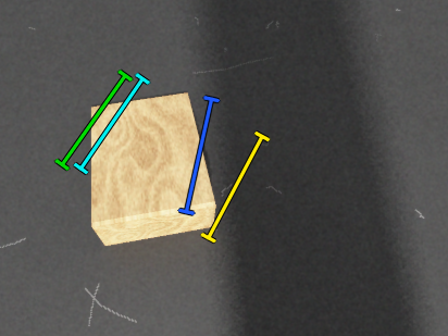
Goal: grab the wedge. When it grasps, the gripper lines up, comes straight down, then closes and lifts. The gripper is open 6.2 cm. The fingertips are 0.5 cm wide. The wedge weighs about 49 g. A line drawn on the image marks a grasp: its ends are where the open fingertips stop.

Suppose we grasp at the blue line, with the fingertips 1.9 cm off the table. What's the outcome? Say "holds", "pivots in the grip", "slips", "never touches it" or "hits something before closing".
hits something before closing
